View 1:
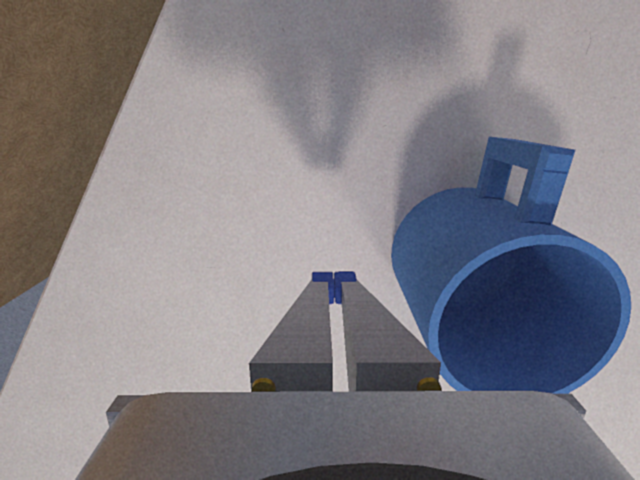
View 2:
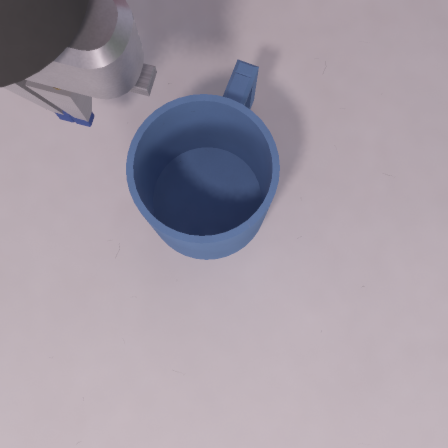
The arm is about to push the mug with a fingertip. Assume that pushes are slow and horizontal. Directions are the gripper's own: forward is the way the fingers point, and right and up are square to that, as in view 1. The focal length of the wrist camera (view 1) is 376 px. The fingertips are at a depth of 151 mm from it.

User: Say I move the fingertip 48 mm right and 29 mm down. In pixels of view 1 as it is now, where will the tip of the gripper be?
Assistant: (445, 340)

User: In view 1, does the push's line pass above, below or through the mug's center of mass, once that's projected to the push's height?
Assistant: Below it

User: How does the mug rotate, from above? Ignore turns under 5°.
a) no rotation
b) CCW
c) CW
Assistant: b

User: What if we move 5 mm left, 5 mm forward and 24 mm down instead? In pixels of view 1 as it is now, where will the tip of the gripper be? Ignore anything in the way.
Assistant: (321, 325)

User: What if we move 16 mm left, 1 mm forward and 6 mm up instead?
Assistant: (292, 264)
